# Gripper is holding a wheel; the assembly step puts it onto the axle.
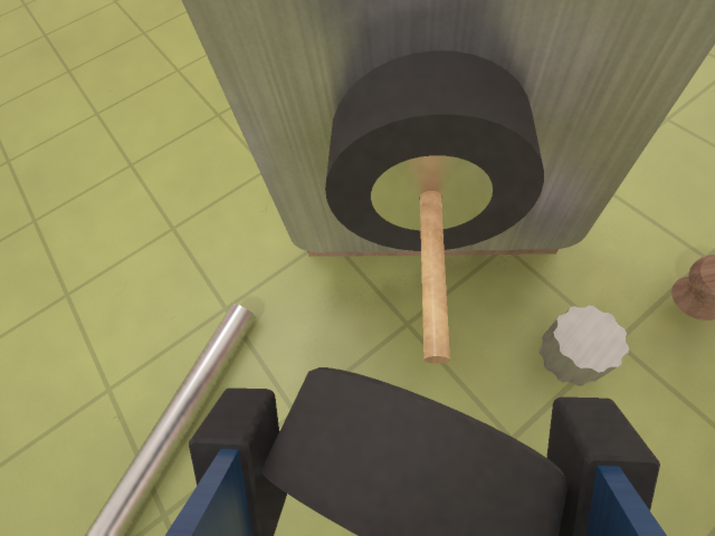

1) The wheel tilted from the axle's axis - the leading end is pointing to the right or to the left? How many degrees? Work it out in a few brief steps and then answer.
Leading end at [427, 424]
10 mm back along its center line: [407, 480]
If it were straight, that would be at [428, 485]
The difference has a component of 20.9 px to the left
At about 5.87 px/mm, that's 20.9 / 5.87 = 3.6 mm
Its rear end leans asin(3.6 / 10) = 21° that way, so its leading end points to the right
So: right, 21°
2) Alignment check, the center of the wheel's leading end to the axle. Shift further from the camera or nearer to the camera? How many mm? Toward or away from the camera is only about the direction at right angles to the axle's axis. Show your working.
Leading end at [427, 424], axle at [436, 360]
Gap along the axis ≈ 10.6 mm
Pushed straight on, it lands at [425, 366]
Its miss has a component of 7.0 px further from the camera
Scale that way ≈ 1.48 px/mm
Offset = 7.0 / 1.48 = 4.7 mm
So: nearer, 4.7 mm
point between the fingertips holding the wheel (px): [409, 450]
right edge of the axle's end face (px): [450, 360]
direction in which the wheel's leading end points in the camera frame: [0.40, -0.83, 0.39]
